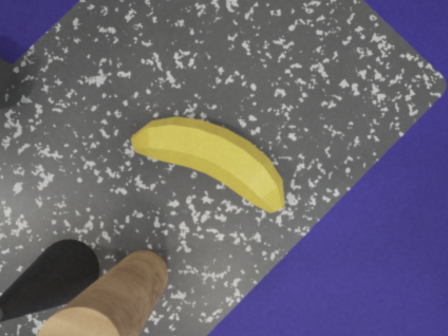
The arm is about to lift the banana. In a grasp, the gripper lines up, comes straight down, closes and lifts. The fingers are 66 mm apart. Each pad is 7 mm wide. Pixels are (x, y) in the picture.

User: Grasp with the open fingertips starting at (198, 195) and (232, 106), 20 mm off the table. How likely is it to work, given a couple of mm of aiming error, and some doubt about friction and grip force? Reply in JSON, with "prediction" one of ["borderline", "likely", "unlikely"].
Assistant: {"prediction": "borderline"}
